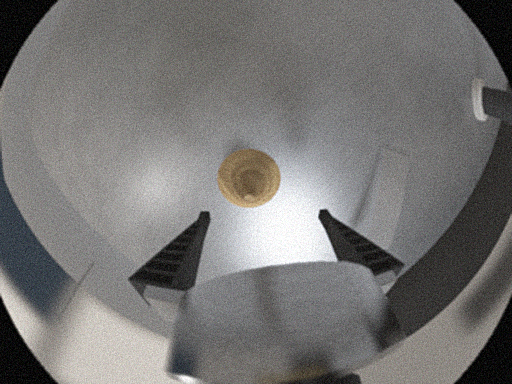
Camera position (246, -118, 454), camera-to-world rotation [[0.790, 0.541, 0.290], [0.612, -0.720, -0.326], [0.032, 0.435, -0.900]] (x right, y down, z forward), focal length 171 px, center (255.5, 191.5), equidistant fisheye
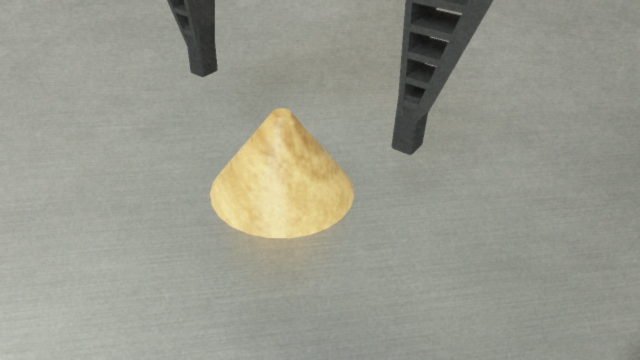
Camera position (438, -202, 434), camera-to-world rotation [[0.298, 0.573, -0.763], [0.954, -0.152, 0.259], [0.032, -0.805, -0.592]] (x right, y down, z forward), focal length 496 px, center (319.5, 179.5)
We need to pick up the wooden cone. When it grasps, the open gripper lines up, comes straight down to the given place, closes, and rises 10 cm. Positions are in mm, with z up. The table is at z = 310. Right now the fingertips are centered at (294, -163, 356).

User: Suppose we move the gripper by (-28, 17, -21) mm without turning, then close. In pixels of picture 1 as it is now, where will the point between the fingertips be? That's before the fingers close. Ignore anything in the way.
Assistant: (248, 163)

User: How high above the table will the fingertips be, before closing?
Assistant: 24 mm

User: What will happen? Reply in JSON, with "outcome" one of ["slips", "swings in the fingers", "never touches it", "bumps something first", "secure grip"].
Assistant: {"outcome": "never touches it"}

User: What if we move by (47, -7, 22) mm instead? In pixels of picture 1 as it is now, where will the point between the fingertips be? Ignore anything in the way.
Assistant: (310, 267)

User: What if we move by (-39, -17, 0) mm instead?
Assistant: (204, 203)

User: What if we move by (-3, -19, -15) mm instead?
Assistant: (246, 218)

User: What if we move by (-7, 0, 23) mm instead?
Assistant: (260, 231)
